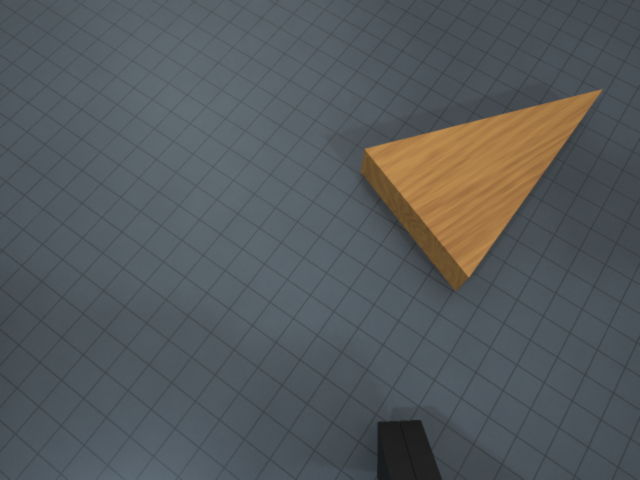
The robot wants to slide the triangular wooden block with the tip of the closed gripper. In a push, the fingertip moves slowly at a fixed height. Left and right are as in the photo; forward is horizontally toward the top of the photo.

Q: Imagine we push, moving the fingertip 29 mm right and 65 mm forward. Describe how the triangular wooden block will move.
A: It slides, and turns counterclockwise by about 10° (seen from above).
